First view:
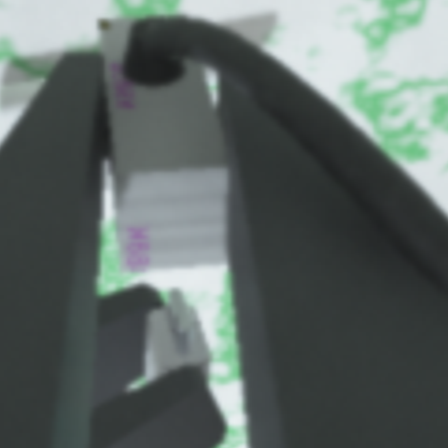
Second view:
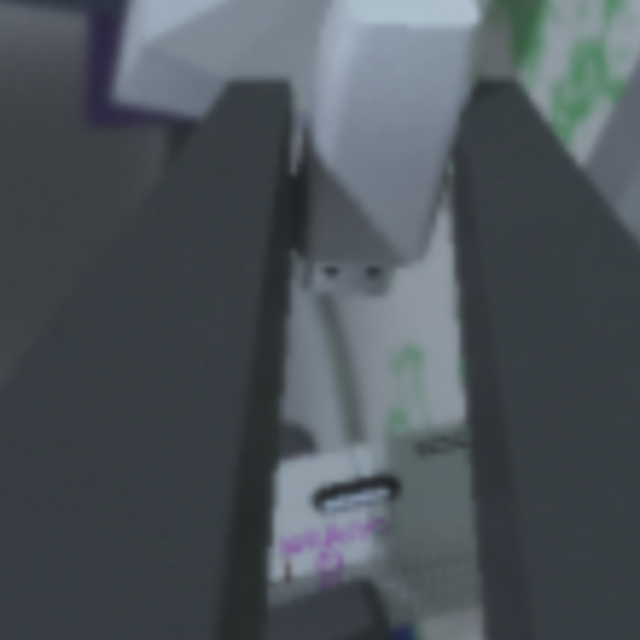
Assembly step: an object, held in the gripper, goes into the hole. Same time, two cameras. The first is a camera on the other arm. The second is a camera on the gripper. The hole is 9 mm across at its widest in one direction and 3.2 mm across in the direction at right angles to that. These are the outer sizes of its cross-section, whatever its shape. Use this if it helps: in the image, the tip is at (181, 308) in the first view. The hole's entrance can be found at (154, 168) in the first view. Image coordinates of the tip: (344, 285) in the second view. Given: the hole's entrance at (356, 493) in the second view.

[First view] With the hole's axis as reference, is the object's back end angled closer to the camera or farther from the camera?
farther
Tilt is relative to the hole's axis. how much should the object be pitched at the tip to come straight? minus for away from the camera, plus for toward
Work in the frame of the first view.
-10°
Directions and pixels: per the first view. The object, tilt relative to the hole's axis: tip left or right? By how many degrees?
right, 2 degrees
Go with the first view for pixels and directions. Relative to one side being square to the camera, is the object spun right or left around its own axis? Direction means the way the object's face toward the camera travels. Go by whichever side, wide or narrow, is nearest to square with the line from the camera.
right
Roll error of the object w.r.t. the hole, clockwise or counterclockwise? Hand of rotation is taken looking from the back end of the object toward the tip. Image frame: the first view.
clockwise
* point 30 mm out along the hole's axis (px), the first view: (155, 325)
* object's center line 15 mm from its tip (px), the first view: (177, 363)
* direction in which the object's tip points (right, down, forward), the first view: [-0.01, -0.76, -0.65]
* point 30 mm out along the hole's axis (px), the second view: (351, 301)
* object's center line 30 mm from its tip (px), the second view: (403, 25)
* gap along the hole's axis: 27.4 mm
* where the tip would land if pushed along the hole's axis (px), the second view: (350, 459)
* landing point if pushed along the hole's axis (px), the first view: (182, 164)
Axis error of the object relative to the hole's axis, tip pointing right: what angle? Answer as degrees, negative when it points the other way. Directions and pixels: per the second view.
-10
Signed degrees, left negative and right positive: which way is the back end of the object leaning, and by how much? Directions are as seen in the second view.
+10°
